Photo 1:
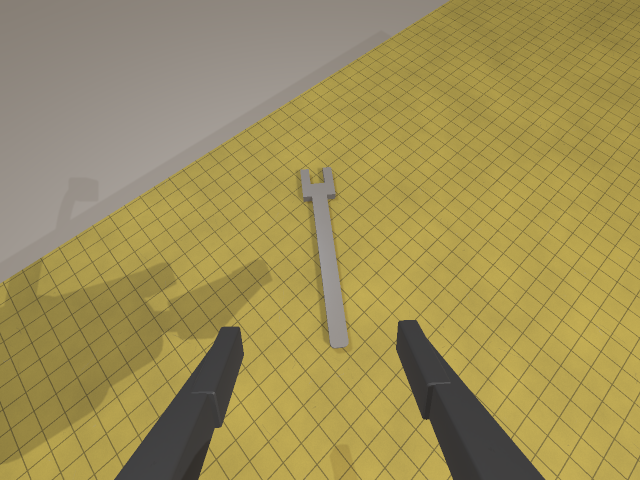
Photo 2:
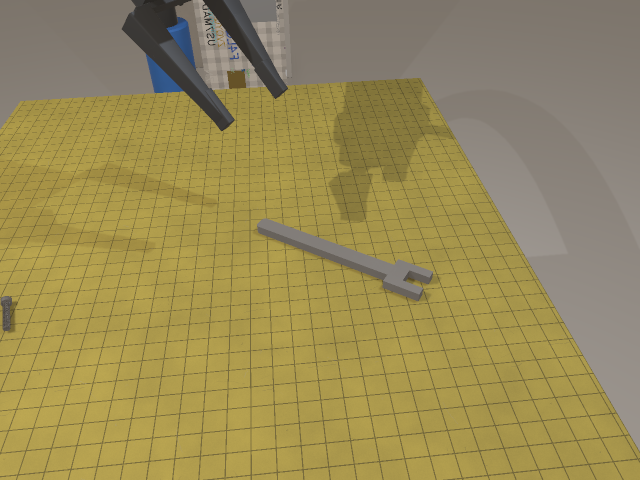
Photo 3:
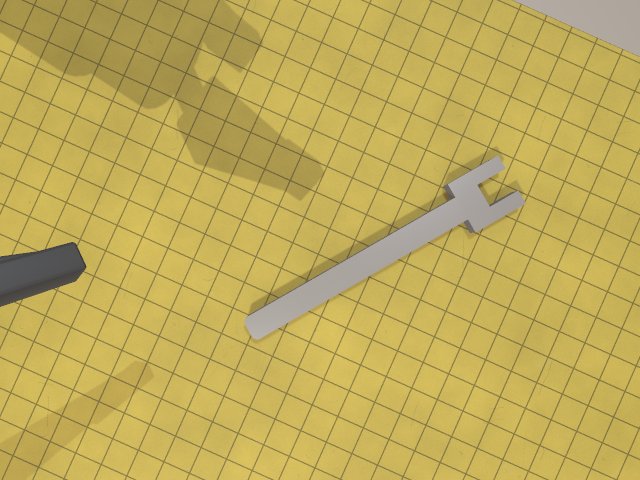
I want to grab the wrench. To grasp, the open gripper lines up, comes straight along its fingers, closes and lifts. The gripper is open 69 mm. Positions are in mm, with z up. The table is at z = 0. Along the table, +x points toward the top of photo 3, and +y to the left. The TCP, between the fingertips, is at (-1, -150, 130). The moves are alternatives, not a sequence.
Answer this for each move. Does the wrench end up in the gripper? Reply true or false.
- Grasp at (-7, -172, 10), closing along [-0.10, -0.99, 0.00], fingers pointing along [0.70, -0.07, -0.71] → false
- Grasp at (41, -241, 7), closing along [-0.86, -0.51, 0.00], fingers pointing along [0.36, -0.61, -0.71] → true
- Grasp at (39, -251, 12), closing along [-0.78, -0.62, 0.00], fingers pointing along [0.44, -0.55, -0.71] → true
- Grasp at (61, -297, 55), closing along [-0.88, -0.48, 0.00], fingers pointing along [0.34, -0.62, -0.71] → false
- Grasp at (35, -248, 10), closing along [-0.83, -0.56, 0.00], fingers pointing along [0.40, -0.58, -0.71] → true
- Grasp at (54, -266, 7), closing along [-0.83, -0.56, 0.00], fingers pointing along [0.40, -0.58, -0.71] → true
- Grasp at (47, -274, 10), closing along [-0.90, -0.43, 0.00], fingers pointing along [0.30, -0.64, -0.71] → true
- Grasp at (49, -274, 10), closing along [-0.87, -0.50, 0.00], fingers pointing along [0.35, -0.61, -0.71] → true
